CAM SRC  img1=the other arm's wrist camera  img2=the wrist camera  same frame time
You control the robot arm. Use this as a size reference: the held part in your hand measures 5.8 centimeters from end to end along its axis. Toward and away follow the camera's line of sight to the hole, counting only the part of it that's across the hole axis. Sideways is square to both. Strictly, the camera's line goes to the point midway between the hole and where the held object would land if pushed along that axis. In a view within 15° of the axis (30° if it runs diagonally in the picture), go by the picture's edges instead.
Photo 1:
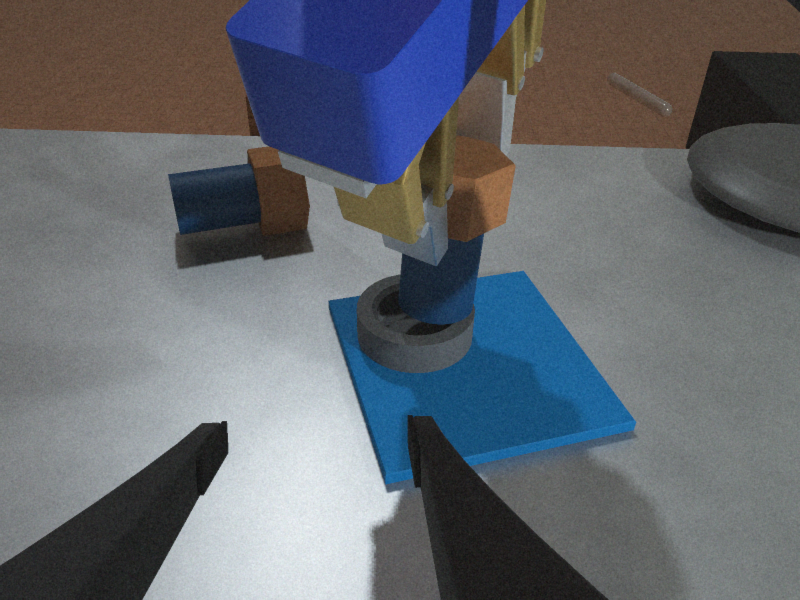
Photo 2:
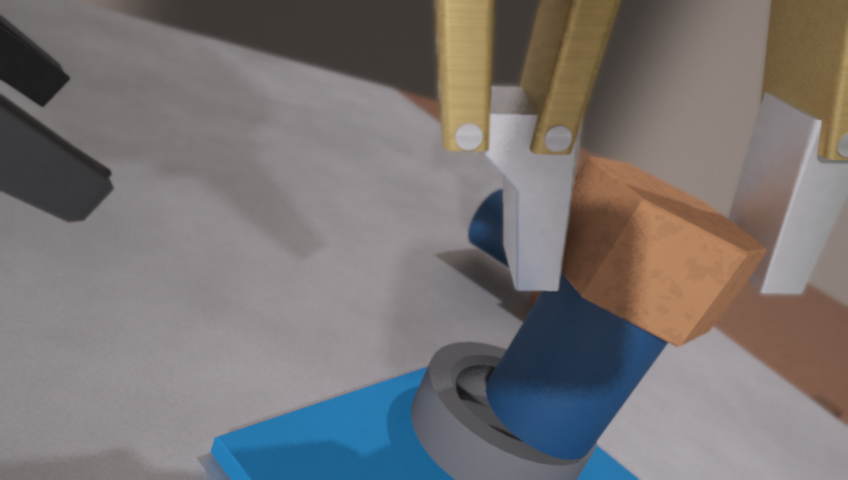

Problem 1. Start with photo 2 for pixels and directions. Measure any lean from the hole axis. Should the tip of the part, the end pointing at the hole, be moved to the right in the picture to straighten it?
Yes
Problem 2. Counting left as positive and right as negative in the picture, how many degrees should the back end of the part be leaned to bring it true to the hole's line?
4°
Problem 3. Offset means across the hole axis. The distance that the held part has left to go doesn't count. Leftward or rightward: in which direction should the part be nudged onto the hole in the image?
Leftward
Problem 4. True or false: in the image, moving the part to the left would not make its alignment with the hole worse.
True
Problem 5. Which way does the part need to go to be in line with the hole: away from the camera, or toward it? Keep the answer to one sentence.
It needs to go away from the camera.
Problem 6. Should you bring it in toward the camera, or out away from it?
Out away from it
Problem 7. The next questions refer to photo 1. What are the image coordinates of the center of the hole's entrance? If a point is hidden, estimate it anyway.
[415, 307]
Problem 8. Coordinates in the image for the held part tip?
[435, 302]
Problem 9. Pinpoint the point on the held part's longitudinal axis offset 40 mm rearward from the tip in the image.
[447, 204]
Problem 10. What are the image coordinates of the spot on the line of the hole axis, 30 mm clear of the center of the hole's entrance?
[418, 237]
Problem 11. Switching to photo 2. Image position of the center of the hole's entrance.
[513, 396]
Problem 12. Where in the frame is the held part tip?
[538, 413]
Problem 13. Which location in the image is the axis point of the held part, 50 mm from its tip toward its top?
[656, 235]
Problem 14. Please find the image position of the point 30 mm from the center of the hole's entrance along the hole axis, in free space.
[566, 293]
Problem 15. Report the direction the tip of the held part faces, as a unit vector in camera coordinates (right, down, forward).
[-0.42, 0.83, 0.37]
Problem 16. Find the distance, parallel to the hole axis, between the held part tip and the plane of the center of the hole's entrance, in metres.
0.001 m
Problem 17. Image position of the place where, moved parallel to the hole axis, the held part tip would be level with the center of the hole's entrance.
[536, 417]
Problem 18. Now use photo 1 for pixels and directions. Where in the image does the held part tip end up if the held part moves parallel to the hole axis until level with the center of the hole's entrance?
[435, 304]
